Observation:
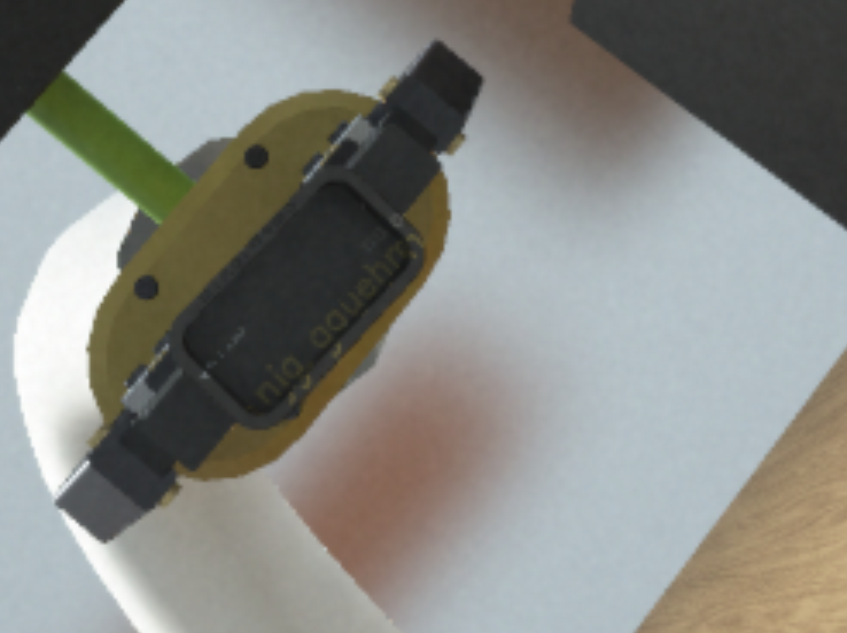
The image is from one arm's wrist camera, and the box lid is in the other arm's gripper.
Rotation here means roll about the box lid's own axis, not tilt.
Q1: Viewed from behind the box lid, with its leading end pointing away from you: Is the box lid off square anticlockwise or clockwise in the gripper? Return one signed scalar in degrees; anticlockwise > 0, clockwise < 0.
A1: 4

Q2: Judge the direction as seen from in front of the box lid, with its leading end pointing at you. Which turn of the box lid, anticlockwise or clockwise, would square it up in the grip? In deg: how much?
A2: 4 deg anticlockwise
